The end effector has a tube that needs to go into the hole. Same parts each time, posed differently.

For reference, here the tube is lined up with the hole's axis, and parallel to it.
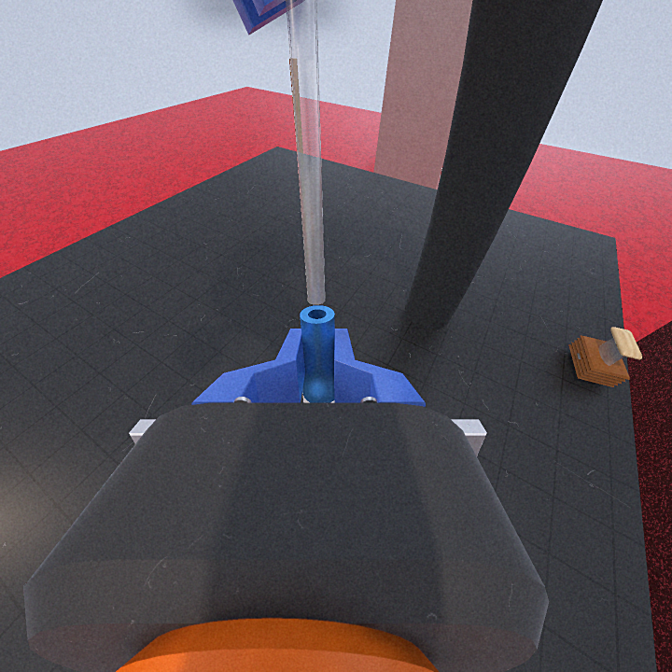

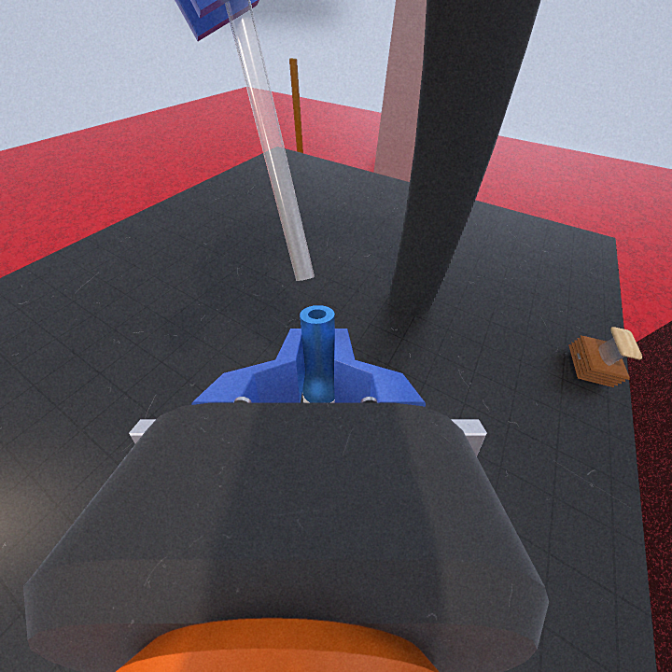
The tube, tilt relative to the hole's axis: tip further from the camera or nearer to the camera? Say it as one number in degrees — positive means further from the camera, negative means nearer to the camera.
-17.5

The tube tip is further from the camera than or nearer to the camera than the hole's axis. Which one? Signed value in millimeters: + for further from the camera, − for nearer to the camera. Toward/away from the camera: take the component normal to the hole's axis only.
-0.9
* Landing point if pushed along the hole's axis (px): [308, 315]
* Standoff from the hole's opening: 16.9 mm

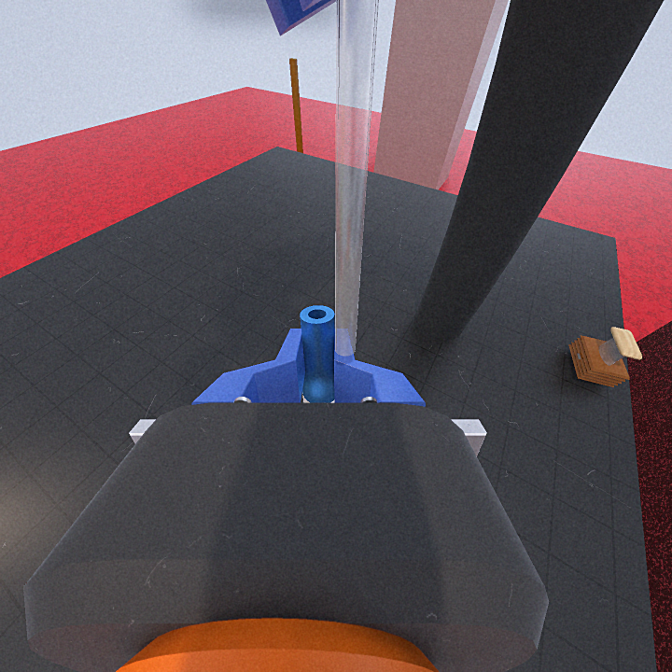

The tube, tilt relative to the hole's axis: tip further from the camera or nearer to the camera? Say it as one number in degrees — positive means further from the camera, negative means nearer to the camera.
0.9

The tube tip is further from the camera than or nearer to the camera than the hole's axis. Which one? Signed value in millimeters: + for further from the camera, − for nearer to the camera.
-24.8
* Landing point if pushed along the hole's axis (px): [345, 350]
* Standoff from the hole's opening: 0.5 mm

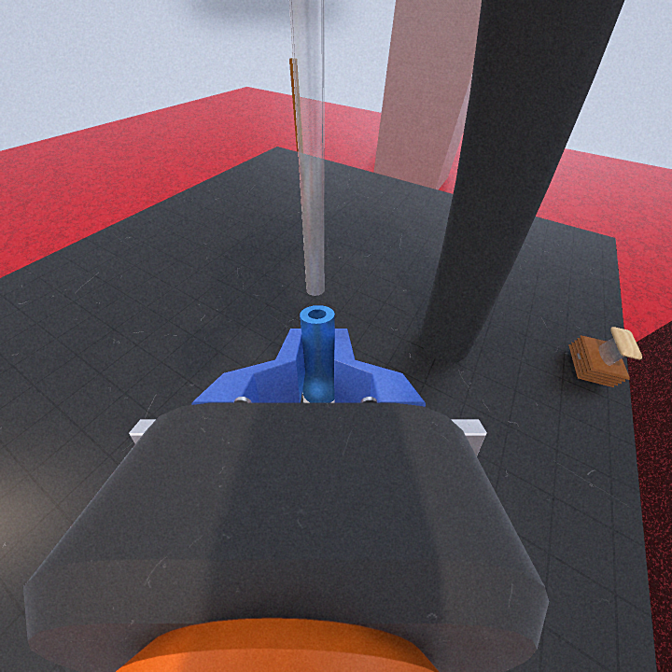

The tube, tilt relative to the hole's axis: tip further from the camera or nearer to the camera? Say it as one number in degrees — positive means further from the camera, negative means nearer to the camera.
8.7

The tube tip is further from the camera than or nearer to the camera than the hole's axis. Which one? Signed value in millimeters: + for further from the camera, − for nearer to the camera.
-0.1
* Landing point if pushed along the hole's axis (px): [316, 314]
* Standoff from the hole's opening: 11.3 mm

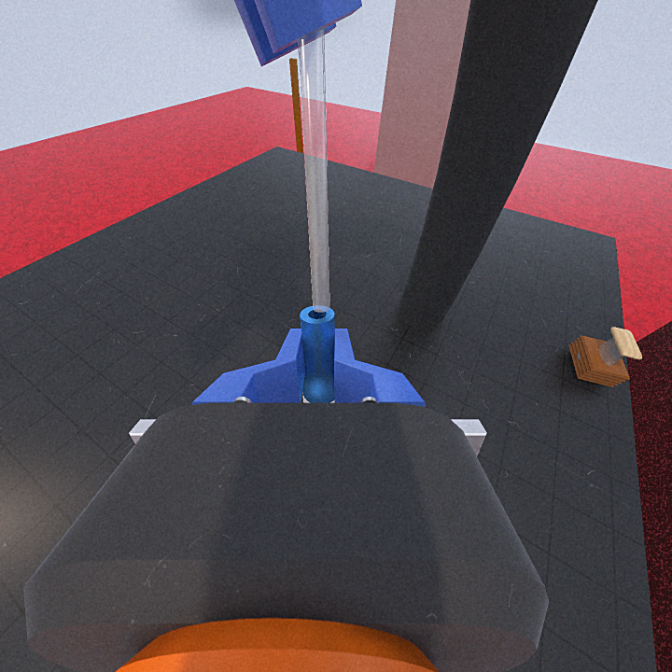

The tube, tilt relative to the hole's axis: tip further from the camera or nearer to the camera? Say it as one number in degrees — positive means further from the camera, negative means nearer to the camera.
-6.0

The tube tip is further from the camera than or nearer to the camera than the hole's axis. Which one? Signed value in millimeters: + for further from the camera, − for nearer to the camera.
0.2
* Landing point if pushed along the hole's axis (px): [321, 313]
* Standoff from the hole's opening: 2.5 mm

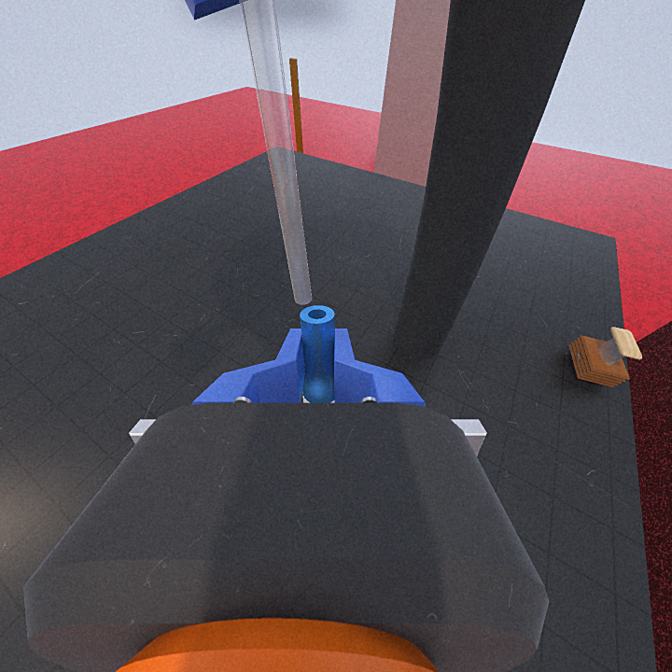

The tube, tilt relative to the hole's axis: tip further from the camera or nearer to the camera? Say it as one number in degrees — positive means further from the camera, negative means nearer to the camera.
8.9

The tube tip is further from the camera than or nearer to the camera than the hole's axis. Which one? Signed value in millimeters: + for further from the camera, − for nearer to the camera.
1.5
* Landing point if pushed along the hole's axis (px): [304, 312]
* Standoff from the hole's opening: 6.6 mm

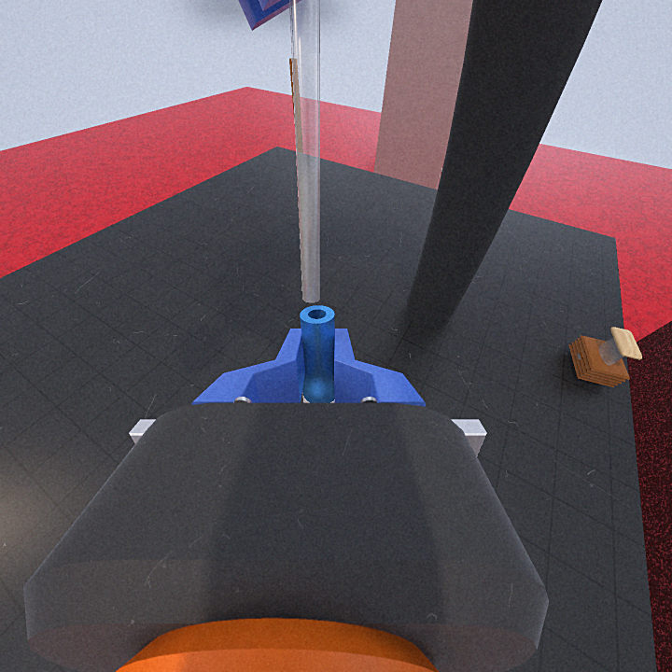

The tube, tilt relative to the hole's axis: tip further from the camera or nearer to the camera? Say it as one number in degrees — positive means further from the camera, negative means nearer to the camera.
-1.2

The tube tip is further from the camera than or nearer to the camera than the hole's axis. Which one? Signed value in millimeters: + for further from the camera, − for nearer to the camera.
-0.4
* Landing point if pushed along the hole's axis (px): [312, 314]
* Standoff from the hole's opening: 7.8 mm
